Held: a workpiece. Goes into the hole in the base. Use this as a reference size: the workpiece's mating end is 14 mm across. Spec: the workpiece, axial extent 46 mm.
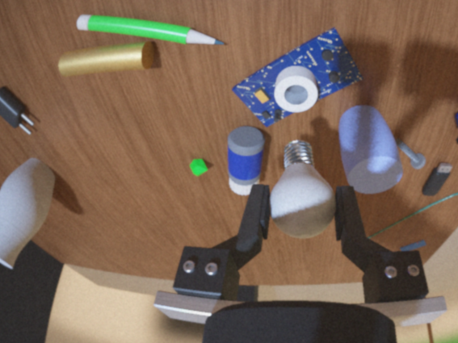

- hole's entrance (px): (296, 95)
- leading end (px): (297, 148)
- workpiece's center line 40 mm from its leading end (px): (303, 223)
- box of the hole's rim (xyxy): [283, 84, 308, 105]
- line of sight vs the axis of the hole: 31 degrees
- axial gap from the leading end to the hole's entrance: 46 mm
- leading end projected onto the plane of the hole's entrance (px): (297, 98)
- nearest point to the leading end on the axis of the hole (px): (296, 144)

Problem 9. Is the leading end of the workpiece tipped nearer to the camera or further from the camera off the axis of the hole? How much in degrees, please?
nearer, 8 degrees

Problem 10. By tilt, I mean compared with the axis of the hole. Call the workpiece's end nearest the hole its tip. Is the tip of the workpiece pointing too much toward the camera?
Yes

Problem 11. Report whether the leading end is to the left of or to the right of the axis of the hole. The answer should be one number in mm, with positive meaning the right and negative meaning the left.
1

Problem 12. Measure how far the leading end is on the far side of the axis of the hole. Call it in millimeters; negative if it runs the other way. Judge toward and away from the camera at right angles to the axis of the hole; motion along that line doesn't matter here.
3

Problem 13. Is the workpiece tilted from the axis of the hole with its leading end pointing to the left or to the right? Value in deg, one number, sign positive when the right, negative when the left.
-3
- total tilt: 9 degrees
